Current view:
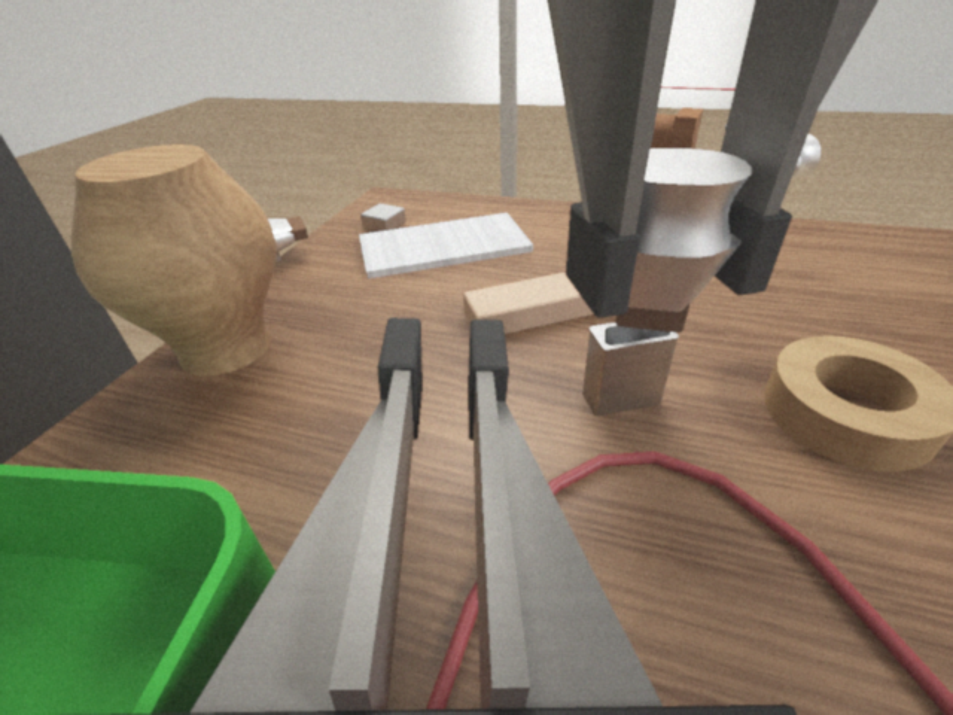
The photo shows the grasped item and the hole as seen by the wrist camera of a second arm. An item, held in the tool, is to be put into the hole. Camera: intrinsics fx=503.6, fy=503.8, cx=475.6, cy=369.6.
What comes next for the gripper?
Roll the item 27 degrees counterclockwise, as seen from its tail end. Shift the item 3.5 mm left and 2.9 mm away from the camera. Then slide it straight in.
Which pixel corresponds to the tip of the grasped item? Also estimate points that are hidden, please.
(648, 323)
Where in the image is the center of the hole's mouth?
(633, 332)
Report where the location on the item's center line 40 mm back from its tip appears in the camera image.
(679, 169)
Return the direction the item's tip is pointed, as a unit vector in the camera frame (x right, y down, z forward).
[0.05, 0.77, 0.63]
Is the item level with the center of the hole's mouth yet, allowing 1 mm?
no
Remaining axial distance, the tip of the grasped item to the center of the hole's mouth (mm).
5.5 mm
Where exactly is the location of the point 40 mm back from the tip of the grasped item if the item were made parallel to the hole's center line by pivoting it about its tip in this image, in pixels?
(679, 169)
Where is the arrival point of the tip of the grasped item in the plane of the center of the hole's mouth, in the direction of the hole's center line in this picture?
(645, 339)
